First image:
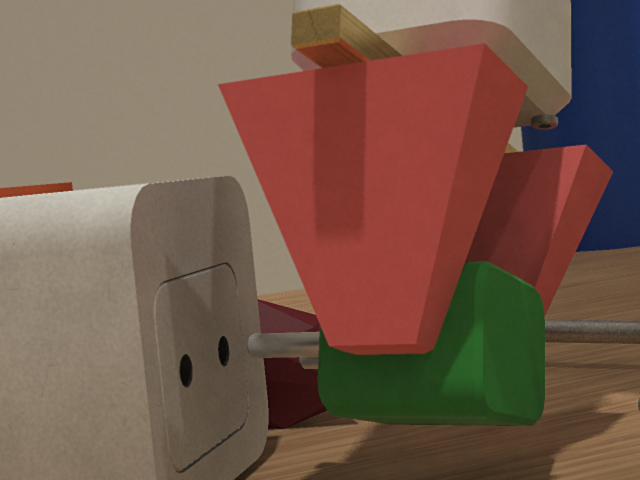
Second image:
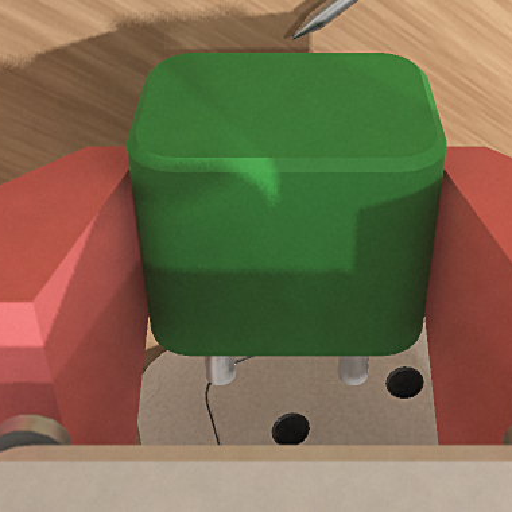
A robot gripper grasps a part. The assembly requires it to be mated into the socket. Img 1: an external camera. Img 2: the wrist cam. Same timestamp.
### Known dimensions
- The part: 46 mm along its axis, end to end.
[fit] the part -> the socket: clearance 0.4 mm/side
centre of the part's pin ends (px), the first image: (278, 352)
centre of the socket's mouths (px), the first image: (205, 360)
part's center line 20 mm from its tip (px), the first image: (375, 349)
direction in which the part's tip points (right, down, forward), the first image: [-0.88, 0.06, 0.47]
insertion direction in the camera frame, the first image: [-0.96, 0.08, 0.27]
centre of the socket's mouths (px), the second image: (348, 405)
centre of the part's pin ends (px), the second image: (286, 375)
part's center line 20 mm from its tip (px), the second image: (286, 272)
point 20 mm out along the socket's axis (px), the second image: (325, 320)
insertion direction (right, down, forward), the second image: [0.20, 0.78, 0.59]
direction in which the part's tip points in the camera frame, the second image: [0.00, 0.83, 0.56]
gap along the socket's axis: 11.7 mm
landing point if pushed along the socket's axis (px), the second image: (302, 422)
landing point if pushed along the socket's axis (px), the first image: (220, 355)

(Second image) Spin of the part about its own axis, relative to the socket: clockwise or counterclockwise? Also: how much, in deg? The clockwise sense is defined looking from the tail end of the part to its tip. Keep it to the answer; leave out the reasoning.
17.5° clockwise

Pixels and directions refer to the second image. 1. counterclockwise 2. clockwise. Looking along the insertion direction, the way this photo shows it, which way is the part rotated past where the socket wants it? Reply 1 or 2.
2

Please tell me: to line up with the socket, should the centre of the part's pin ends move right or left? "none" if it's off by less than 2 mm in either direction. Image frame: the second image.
right

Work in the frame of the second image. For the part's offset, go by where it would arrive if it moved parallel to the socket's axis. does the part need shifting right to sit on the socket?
yes

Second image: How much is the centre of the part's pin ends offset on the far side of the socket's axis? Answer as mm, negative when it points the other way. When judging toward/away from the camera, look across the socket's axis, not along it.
-0.4

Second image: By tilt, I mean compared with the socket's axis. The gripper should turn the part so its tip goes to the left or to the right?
So the tip goes to the right.

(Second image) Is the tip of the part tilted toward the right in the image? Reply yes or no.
no

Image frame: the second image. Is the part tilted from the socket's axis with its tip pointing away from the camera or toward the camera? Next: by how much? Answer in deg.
0.6° toward

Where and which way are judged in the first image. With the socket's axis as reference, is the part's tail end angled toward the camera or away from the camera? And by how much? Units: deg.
12.1° toward

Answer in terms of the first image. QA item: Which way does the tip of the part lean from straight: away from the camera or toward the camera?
The tip leans 12.1° away from the camera.
